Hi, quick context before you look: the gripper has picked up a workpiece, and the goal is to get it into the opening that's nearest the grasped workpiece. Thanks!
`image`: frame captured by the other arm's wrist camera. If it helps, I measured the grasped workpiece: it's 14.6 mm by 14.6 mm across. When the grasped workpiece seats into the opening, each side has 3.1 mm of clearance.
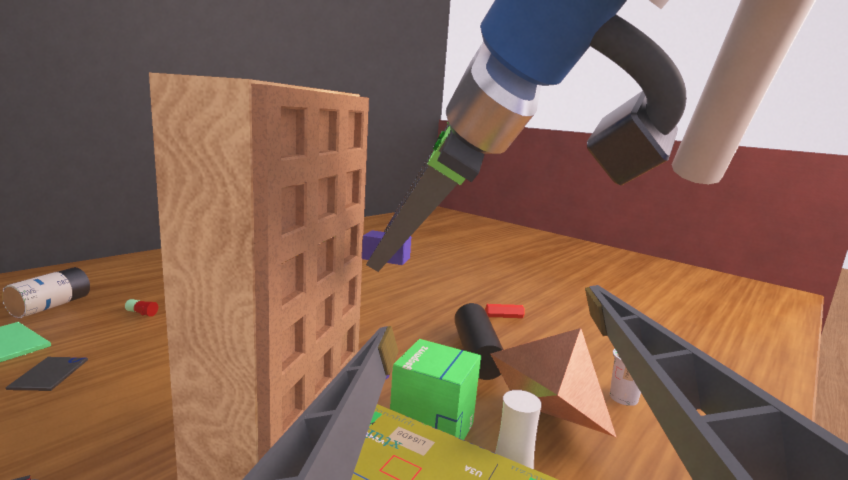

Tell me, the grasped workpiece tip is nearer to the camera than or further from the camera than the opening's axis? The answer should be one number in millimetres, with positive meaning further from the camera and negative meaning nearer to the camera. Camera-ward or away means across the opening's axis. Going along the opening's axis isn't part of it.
-1.4
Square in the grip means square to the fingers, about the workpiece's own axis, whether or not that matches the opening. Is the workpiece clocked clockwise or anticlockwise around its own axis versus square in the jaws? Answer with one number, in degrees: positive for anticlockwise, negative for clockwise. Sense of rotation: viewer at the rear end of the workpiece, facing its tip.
-25
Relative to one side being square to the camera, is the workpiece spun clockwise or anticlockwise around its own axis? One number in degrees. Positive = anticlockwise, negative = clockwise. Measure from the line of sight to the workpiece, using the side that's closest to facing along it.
+17
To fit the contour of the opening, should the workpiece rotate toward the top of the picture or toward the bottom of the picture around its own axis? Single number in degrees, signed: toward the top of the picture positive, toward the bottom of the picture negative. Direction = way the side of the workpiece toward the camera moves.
0
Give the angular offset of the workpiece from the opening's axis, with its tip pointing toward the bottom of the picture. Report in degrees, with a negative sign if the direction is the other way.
0
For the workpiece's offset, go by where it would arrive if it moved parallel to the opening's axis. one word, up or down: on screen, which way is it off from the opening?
up
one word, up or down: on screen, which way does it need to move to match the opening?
down
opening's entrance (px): [351, 244]
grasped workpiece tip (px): [366, 244]
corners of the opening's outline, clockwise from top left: [345, 231], [359, 224], [357, 255], [344, 265]
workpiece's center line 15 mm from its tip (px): [389, 247]
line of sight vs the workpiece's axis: 70 degrees
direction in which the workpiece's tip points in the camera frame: [-0.97, -0.13, 0.22]
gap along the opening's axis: 9.7 mm
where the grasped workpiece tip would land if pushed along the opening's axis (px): [351, 242]
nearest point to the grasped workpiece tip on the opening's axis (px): [366, 246]
